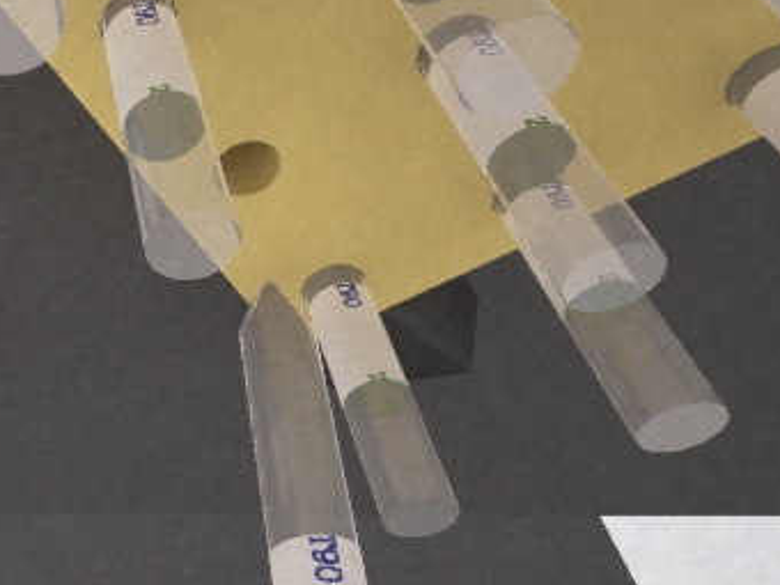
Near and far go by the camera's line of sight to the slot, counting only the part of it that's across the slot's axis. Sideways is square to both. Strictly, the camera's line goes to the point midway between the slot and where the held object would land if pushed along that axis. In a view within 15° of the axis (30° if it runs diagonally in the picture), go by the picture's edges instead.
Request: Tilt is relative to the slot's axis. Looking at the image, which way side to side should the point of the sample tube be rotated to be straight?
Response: Left
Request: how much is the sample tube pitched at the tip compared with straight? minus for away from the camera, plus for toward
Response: +2°
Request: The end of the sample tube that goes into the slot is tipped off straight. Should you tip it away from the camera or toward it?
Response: away
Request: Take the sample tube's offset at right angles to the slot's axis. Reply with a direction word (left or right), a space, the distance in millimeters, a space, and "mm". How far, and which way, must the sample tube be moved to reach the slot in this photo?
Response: right 2 mm
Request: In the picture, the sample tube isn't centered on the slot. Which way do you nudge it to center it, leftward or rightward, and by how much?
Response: Rightward, 2 mm
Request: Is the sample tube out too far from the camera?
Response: Yes
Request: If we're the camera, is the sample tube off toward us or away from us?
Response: away from us
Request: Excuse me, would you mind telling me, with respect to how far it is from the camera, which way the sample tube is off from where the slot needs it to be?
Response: Too far from the camera
